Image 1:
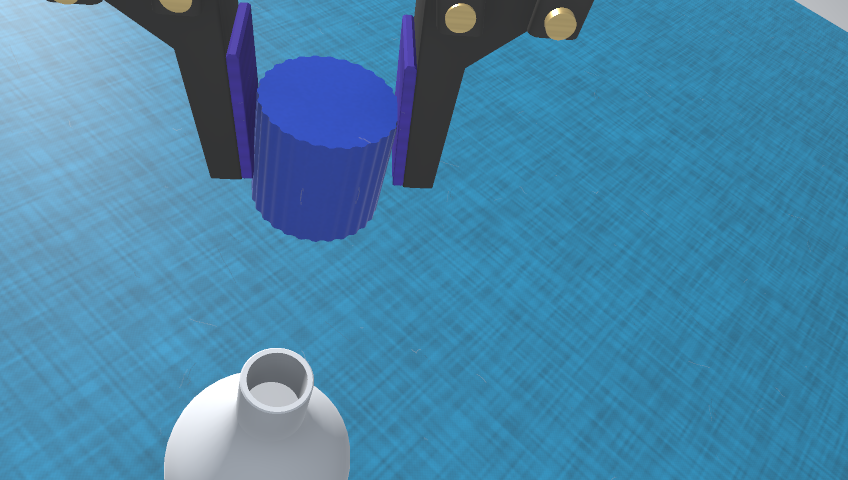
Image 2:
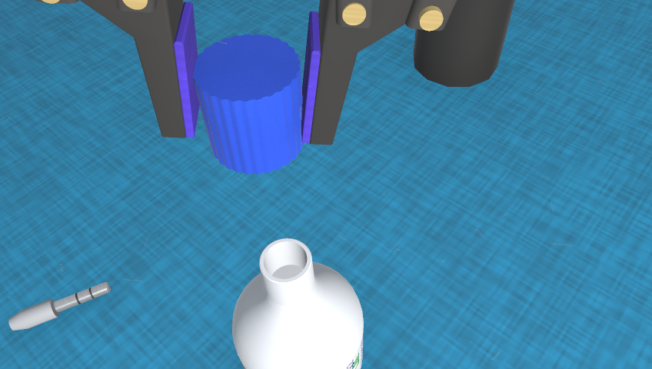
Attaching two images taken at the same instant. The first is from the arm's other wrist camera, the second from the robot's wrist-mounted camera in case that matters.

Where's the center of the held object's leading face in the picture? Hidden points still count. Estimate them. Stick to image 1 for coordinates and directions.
[315, 193]

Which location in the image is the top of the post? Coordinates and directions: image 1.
[277, 379]

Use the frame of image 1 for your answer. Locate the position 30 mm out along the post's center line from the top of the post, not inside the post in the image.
[290, 320]

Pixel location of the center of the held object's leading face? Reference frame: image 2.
[257, 138]

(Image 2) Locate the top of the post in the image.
[285, 259]

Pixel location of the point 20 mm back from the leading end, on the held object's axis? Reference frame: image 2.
[248, 80]

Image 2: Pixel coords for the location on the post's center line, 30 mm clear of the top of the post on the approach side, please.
[276, 213]

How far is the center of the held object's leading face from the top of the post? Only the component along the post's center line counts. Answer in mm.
70.4 mm

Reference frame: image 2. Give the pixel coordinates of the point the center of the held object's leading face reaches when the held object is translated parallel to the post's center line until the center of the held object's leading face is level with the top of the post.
[285, 270]

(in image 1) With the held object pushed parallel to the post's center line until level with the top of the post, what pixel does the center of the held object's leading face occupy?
[279, 363]

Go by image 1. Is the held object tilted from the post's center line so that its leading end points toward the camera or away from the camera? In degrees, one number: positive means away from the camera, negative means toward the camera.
0

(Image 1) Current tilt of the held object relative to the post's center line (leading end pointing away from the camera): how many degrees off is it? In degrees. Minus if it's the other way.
0

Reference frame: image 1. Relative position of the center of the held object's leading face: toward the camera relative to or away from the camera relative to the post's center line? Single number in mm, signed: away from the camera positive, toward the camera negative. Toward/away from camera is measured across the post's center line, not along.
4.8

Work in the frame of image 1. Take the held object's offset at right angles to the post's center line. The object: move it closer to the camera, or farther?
Closer

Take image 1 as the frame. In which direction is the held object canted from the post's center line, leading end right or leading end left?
right
